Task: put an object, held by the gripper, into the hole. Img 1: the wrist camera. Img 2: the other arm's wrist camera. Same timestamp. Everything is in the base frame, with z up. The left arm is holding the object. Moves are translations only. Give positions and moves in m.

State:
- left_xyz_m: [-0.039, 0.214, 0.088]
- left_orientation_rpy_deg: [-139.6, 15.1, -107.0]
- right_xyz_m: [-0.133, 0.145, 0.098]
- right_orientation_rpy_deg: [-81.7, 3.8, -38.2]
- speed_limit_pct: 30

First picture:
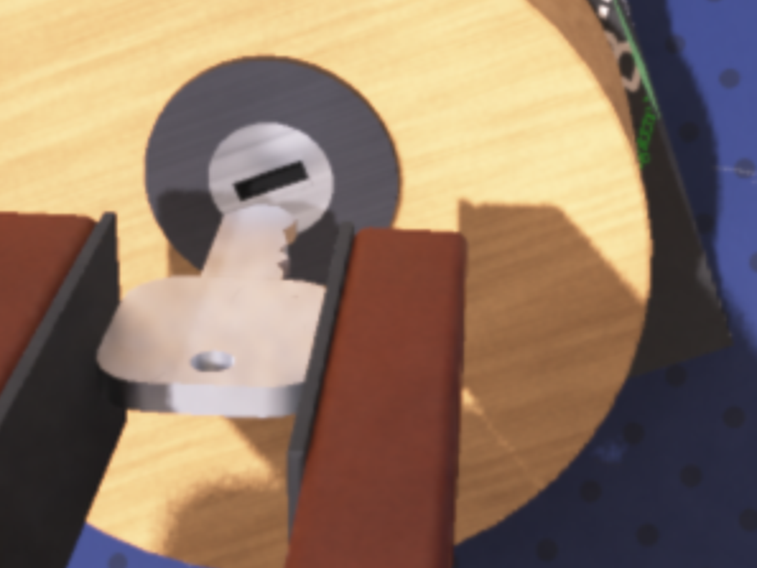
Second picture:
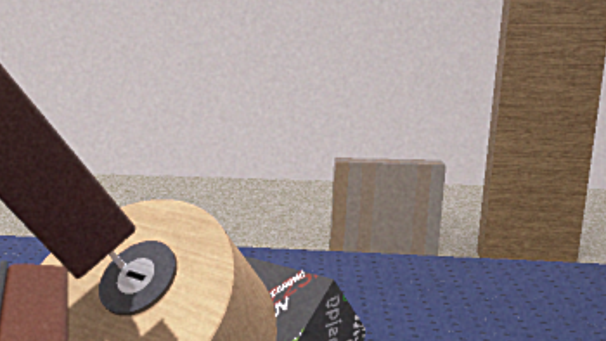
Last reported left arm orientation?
[-139.6, 15.1, -107.0]
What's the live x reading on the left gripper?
-0.039
